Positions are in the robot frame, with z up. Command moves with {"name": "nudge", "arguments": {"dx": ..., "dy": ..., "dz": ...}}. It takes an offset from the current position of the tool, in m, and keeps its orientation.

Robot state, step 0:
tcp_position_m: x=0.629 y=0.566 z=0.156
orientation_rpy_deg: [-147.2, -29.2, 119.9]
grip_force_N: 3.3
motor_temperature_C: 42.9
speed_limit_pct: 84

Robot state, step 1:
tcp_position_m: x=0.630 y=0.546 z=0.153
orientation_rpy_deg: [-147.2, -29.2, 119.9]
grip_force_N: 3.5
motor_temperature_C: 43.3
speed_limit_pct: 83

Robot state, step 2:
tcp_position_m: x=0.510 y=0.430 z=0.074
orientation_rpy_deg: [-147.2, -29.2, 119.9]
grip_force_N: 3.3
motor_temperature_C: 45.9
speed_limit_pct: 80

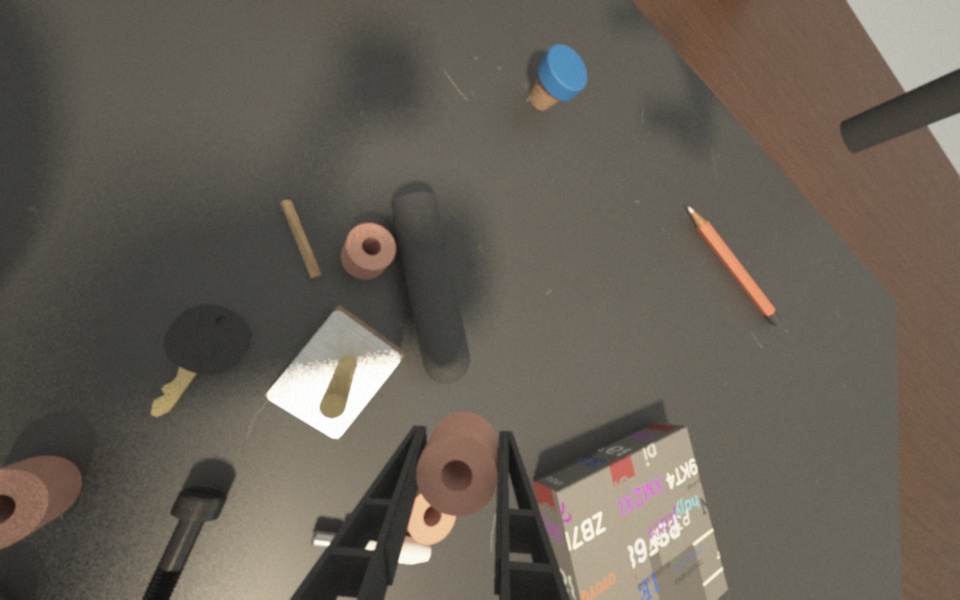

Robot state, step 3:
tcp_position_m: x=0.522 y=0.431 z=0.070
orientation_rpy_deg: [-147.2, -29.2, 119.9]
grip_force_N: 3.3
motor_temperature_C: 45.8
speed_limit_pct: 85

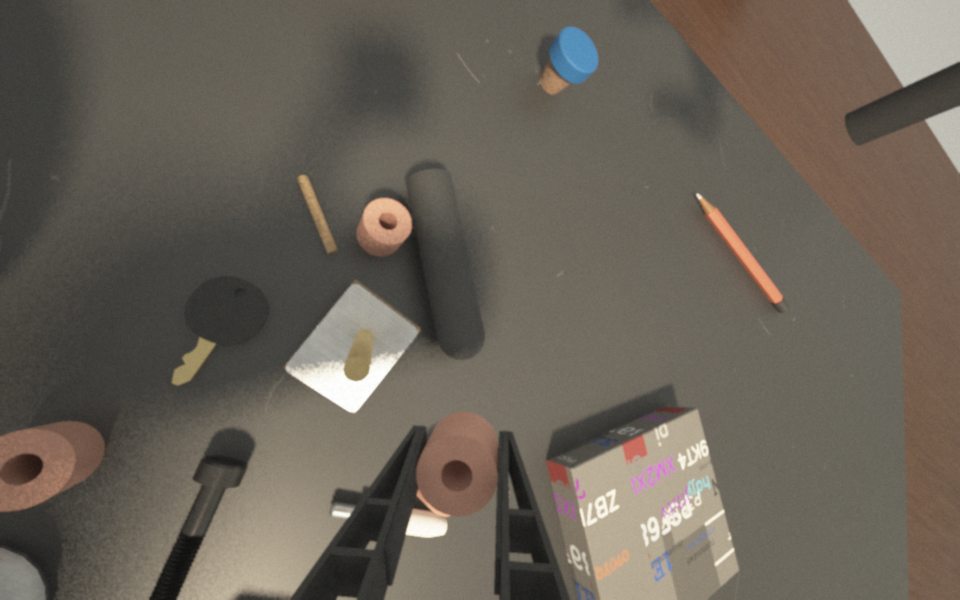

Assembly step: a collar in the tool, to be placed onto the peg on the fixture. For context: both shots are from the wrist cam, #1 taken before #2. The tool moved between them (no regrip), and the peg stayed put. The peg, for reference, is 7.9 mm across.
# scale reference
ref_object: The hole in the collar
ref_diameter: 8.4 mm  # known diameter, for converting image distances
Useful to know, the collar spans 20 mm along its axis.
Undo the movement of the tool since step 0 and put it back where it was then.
{"name": "nudge", "arguments": {"dx": 0.107, "dy": 0.135, "dz": 0.086}}
